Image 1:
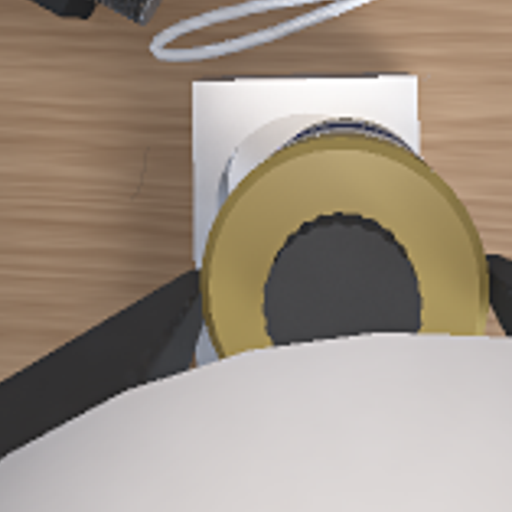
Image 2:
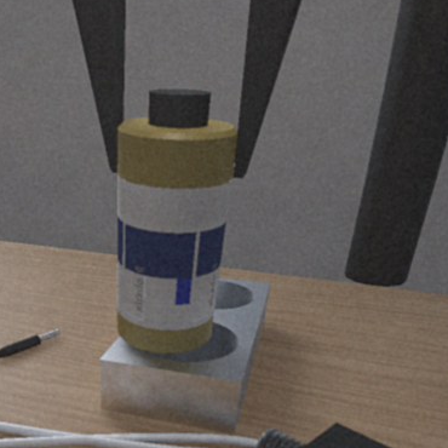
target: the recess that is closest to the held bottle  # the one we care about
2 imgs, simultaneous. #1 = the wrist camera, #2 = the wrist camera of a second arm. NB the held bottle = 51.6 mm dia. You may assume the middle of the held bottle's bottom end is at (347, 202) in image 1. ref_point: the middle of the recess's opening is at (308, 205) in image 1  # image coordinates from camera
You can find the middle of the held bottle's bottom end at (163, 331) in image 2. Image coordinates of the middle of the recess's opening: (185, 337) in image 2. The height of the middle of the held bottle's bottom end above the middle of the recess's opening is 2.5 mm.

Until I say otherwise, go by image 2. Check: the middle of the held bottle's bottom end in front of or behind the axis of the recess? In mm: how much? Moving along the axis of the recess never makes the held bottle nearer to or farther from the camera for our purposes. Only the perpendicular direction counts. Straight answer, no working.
1.4 mm behind
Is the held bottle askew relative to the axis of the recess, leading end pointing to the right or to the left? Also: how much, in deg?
1° left
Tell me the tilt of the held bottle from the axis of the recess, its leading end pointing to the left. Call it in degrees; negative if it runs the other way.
+1
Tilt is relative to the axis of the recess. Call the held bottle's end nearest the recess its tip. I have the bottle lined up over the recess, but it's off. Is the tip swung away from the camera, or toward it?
Away from the camera.
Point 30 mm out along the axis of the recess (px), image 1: (306, 231)
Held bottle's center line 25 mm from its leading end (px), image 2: (166, 289)
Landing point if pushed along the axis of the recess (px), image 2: (163, 335)
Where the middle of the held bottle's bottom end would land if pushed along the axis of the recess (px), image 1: (347, 200)
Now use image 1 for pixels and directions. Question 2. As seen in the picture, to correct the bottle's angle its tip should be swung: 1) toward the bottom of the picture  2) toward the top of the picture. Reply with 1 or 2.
2
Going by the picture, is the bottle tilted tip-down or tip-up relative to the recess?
tip-down
